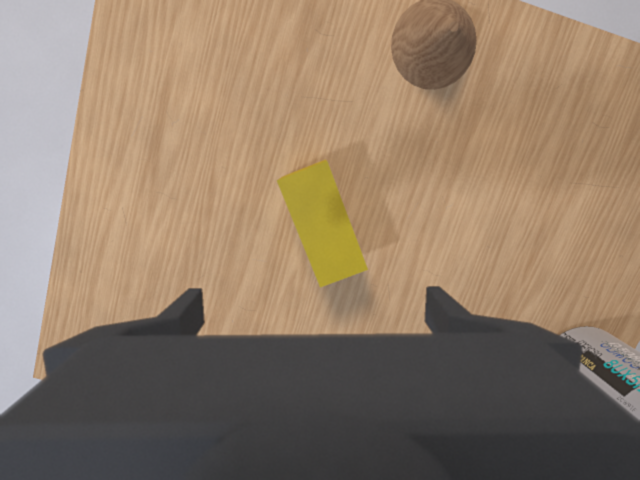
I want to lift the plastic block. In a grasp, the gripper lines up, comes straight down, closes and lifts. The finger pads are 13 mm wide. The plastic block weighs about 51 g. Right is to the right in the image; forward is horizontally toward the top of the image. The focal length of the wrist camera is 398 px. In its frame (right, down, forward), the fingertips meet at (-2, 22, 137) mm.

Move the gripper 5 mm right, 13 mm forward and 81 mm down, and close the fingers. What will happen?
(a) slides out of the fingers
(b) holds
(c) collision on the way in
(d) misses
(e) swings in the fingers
b

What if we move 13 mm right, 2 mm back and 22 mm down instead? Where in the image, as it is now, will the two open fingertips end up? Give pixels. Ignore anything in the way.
(252, 290) and (442, 289)

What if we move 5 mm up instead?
(199, 311) and (428, 309)

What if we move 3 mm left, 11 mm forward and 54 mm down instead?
(227, 240) and (389, 239)

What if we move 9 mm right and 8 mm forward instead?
(227, 283) and (451, 281)

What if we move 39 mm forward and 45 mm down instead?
(226, 181) and (401, 180)

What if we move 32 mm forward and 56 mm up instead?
(111, 261) and (515, 259)

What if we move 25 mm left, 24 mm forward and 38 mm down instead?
(165, 218) and (345, 217)

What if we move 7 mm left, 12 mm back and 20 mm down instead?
(202, 314) and (392, 312)
